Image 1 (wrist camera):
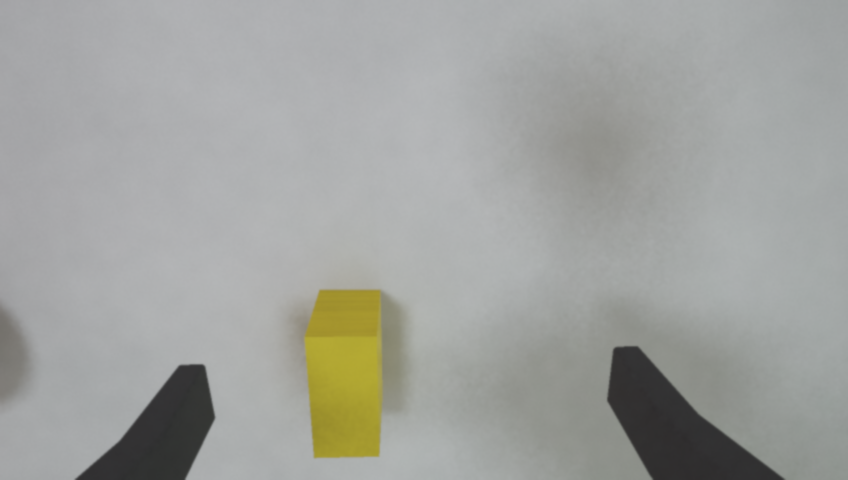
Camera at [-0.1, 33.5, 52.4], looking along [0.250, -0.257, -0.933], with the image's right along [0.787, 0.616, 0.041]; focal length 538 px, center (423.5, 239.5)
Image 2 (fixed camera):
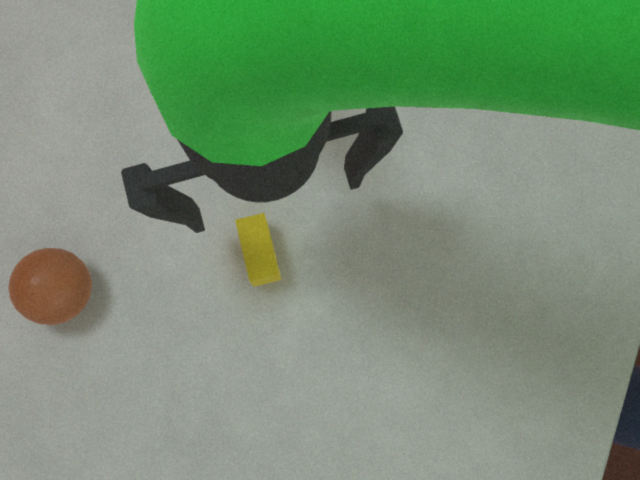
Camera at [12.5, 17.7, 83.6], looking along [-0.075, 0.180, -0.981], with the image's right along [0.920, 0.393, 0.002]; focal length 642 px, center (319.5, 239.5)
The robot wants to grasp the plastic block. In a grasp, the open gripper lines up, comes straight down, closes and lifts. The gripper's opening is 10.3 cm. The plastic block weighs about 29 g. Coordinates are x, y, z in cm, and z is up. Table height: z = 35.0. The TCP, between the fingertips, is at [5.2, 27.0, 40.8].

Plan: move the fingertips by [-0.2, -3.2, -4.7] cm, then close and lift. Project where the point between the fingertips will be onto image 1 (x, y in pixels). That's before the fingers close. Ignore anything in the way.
[350, 362]

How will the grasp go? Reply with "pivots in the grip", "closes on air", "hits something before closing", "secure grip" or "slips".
secure grip

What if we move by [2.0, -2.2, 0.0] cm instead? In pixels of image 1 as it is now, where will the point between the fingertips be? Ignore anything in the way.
[420, 474]
